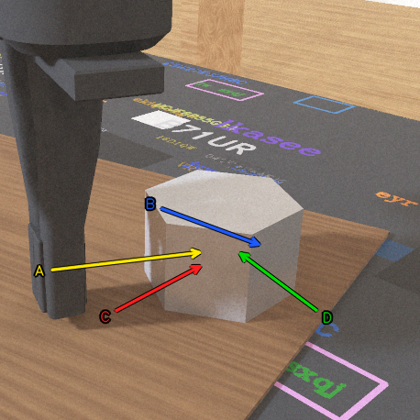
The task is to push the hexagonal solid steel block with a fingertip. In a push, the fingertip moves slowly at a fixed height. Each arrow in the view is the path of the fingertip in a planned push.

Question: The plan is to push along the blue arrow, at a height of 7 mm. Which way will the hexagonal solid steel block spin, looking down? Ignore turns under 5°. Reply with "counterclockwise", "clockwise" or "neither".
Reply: clockwise
